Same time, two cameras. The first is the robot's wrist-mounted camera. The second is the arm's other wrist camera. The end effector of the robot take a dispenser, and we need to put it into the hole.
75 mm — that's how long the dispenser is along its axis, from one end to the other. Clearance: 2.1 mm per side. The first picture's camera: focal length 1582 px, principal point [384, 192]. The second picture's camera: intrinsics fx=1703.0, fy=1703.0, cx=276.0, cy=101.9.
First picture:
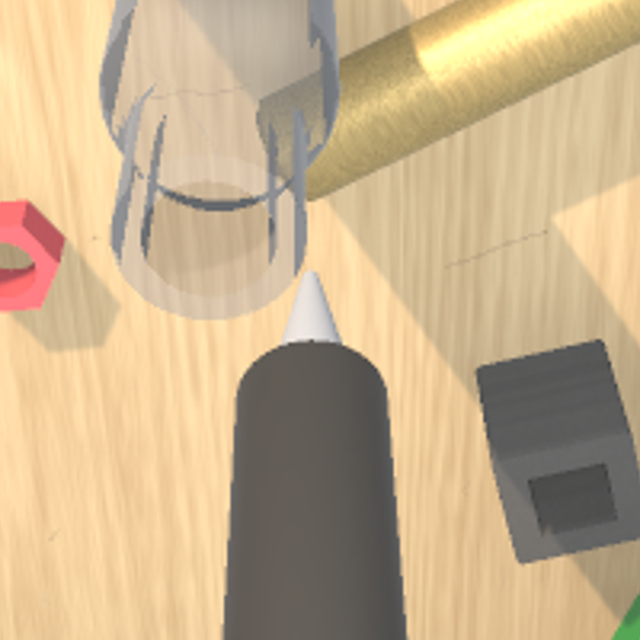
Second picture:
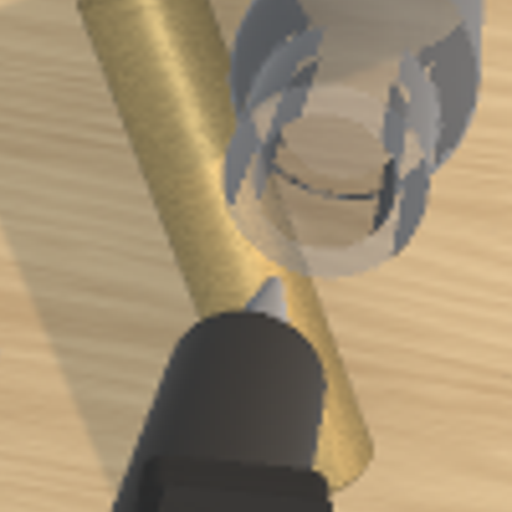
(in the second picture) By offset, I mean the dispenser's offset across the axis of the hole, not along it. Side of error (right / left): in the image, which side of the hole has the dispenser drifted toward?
Left
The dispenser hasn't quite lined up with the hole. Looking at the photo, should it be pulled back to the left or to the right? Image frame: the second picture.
It should be pulled back to the right.
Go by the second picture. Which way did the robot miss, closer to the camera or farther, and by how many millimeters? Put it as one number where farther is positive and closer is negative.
+8.3 mm
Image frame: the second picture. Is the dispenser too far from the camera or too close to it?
Too far from the camera, by 8.3 mm.
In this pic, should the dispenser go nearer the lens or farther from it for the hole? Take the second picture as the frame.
Nearer
